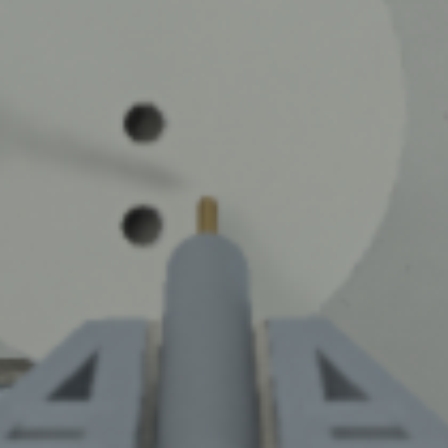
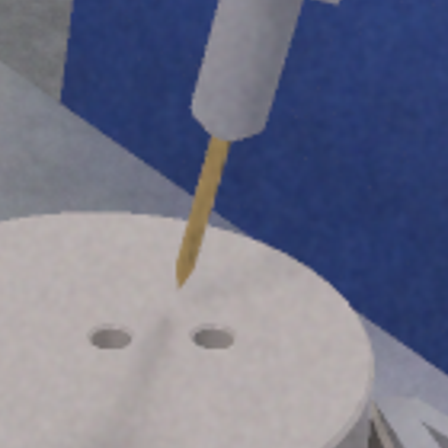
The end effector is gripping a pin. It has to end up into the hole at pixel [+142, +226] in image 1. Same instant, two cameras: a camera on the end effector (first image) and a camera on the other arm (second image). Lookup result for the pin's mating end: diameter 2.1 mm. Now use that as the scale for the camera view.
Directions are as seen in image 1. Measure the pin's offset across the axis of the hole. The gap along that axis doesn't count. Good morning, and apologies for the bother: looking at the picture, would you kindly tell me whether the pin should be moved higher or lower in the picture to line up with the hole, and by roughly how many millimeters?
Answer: Lower, by 3.2 mm

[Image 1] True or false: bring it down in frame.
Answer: True

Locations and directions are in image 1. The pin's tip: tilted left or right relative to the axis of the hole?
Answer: Right

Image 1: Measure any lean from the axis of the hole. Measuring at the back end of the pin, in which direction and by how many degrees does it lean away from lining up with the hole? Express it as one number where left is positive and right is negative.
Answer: +11°

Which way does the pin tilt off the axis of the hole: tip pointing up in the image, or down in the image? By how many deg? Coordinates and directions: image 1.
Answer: Up, 10°

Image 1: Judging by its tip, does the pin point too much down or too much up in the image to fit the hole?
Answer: up
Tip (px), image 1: (207, 196)
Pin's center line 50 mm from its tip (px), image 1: (207, 397)
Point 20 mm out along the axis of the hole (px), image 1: (175, 256)
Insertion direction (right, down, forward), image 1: [-0.19, 0.06, 0.98]
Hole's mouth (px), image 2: (213, 336)
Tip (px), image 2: (178, 288)
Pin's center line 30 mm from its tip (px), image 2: (245, 54)
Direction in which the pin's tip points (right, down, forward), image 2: [-0.18, 0.84, 0.50]
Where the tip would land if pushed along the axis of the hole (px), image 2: (178, 303)
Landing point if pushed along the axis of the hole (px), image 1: (203, 194)

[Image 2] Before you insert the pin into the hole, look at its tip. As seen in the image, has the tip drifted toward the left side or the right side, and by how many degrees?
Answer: The left side, 11 degrees

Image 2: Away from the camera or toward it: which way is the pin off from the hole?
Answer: away

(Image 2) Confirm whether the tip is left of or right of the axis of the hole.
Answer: Left
